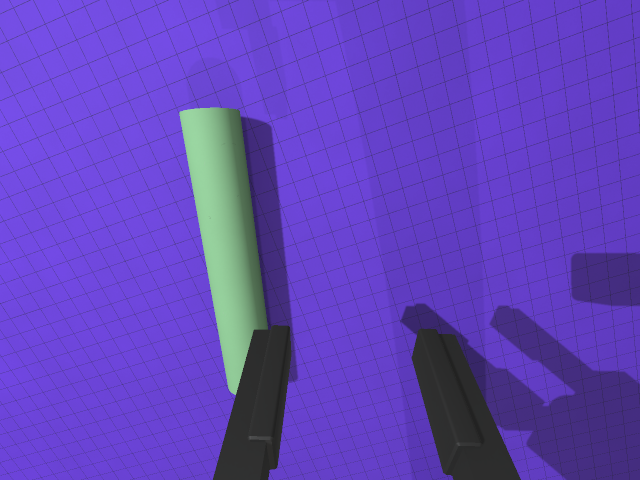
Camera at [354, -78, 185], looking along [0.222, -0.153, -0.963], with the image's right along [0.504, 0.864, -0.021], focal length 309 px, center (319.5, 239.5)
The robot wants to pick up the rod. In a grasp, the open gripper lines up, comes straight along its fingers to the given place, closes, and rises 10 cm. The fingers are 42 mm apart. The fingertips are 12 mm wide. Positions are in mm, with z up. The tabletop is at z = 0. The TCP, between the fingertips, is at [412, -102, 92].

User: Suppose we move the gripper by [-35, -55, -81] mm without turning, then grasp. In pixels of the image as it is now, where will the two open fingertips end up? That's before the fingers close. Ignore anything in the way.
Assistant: [196, 256] and [266, 257]

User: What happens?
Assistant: It's held firmly, and lifts cleanly.
